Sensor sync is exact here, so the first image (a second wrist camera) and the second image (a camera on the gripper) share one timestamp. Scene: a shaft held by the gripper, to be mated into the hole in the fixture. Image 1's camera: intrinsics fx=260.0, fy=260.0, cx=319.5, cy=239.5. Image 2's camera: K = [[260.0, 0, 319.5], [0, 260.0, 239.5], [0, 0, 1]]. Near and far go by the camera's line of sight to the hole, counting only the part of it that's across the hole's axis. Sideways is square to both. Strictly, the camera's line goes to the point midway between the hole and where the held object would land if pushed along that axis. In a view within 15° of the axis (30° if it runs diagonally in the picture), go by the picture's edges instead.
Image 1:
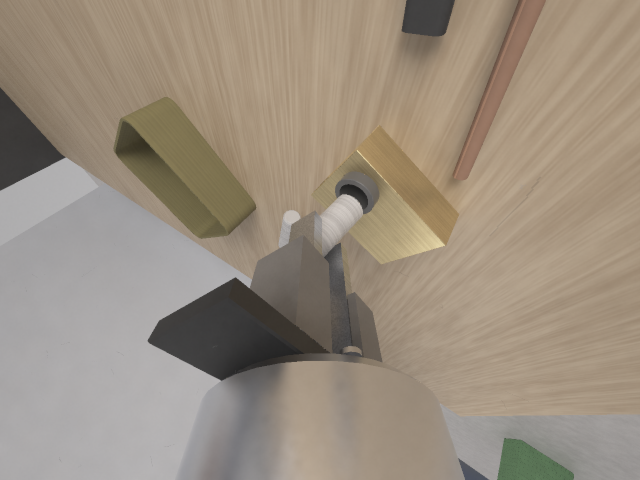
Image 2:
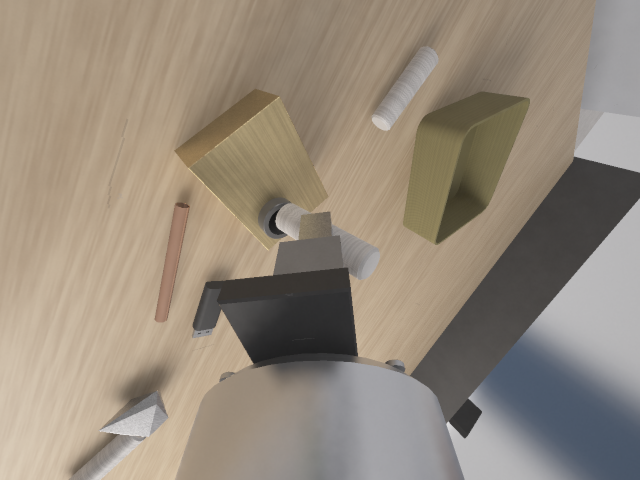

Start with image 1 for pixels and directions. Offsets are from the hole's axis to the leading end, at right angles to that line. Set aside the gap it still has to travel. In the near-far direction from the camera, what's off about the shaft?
It's too far from the camera.
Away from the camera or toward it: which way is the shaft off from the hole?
away
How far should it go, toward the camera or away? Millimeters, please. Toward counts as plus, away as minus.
+3.8 mm
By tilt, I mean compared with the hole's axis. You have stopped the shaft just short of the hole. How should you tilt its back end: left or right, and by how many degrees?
Right, 6°
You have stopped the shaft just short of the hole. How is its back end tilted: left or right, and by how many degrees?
Left, 6°
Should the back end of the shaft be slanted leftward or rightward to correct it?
It should be slanted rightward.
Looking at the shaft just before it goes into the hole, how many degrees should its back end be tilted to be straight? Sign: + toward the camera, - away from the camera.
+8°
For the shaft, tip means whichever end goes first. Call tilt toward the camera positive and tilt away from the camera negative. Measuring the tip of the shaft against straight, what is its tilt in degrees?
+8°
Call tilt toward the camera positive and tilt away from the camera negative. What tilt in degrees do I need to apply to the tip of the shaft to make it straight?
-8°
